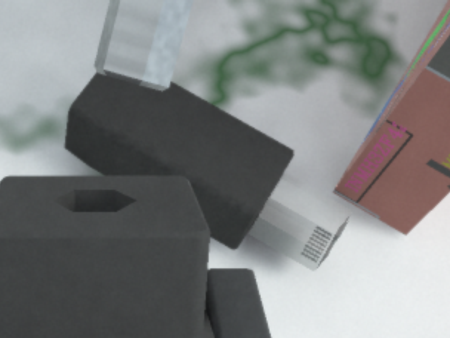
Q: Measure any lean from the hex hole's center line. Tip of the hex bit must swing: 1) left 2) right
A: 2

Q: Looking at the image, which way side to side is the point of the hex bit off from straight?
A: Left

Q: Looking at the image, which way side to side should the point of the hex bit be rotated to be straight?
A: Right

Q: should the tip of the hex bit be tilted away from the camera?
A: yes

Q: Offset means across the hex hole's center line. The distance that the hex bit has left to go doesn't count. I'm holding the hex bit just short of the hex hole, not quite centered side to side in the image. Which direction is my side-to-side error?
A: Rightward.

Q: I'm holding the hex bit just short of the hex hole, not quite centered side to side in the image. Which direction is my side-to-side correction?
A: Leftward.

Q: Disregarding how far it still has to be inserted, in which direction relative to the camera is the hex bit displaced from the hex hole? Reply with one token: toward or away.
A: away
